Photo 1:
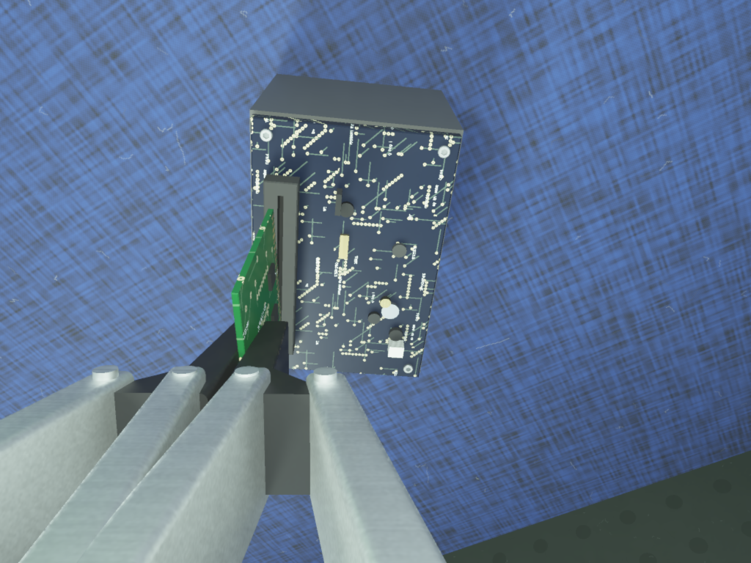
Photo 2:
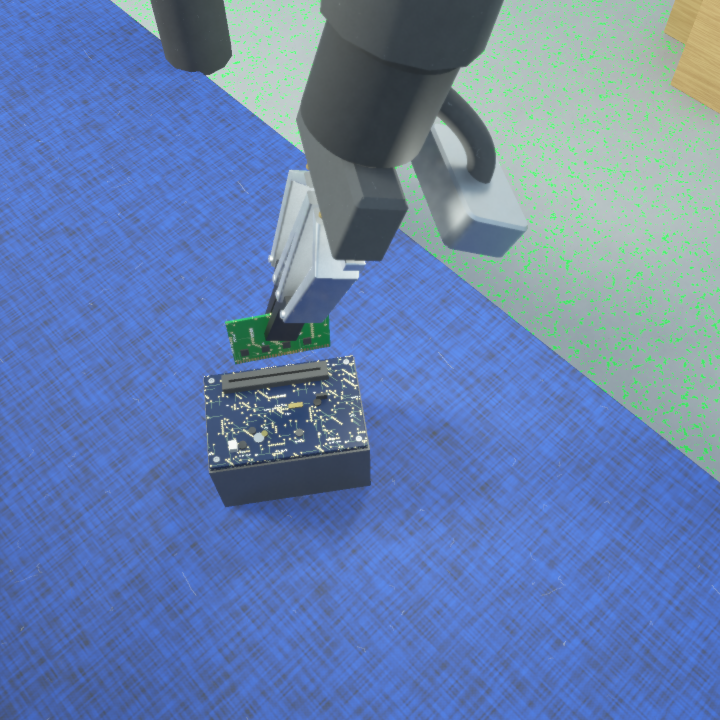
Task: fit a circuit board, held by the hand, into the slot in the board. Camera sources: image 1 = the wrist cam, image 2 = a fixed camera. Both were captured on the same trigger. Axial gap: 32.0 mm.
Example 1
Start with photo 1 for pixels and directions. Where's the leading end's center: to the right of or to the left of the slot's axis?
Right
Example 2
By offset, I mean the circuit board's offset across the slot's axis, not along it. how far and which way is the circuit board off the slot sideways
1.8 mm right
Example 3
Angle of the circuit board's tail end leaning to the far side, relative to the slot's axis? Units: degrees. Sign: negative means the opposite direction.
-1.5
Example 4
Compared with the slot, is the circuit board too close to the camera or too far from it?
Too close
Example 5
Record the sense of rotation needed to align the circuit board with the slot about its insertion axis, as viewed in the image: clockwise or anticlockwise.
clockwise
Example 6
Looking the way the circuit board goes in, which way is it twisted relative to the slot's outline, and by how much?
Counterclockwise, 4.3°
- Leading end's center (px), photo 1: [277, 302]
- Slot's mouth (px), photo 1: [279, 276]
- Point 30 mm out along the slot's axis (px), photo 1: [267, 320]
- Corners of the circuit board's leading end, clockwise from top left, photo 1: [268, 212], [273, 212], [285, 379], [281, 379]
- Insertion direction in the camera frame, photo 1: [-0.01, -0.51, 0.86]
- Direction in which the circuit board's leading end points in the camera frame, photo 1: [-0.01, -0.49, 0.87]
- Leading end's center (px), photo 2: [283, 354]
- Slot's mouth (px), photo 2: [274, 374]
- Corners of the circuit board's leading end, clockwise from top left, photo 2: [236, 362], [328, 345], [328, 347], [237, 364]
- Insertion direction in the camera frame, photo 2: [0.02, 0.51, 0.86]
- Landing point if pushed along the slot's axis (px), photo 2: [287, 377]
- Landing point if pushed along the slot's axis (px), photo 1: [289, 256]
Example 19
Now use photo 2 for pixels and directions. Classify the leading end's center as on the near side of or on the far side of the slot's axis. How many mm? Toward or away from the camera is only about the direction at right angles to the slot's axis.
Near side, 4.4 mm
